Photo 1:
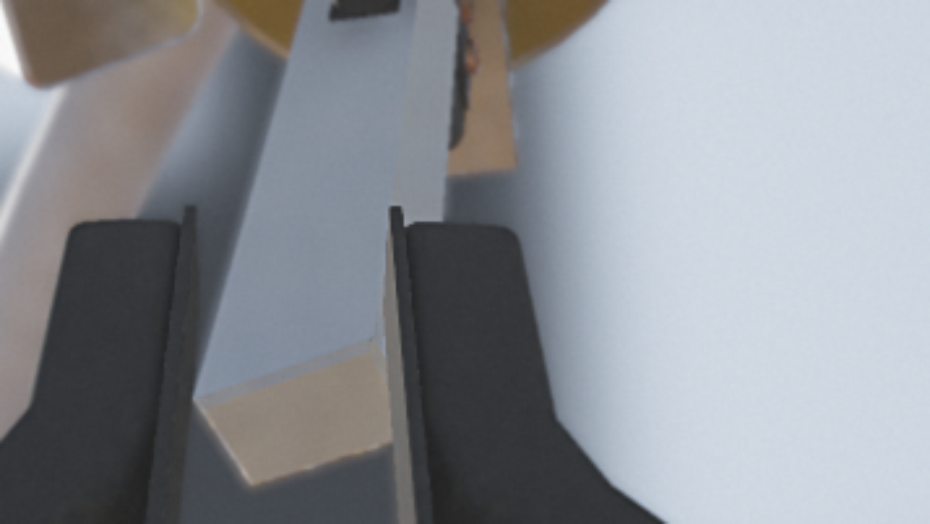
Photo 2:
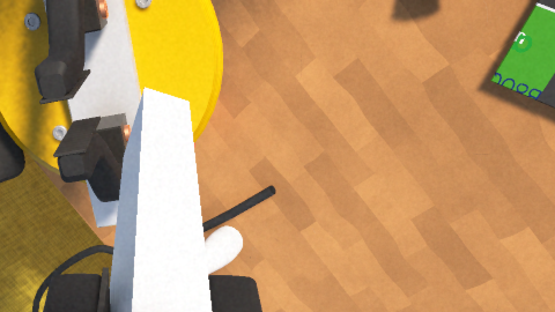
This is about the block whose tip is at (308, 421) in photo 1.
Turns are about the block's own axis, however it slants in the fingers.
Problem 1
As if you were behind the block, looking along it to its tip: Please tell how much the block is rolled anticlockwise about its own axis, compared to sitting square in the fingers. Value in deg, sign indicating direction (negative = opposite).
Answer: -17
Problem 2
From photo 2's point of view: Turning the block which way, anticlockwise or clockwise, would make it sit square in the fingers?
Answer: Anticlockwise
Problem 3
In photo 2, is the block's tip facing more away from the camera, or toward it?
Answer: Away
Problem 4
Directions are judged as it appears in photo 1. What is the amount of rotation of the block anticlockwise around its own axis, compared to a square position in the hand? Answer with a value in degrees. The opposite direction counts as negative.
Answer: 17
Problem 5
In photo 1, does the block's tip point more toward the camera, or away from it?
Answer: Toward
